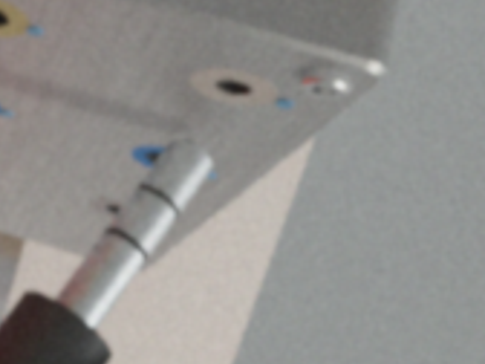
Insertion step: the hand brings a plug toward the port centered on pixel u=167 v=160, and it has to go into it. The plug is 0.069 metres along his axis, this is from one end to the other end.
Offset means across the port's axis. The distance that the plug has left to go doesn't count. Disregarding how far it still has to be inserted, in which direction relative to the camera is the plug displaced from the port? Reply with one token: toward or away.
toward

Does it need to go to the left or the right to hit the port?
left

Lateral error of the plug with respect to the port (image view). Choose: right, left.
Right

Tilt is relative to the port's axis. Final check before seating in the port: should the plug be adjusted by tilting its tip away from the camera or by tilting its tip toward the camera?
It should be adjusted by tilting its tip 8° toward the camera.

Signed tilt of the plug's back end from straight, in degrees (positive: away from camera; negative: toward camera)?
-8°

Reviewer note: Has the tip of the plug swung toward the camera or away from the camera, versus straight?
The tip has swung 8° away from the camera.

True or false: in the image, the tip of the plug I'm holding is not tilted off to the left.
True

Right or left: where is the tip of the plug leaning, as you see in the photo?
right

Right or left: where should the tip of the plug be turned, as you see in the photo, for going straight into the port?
left
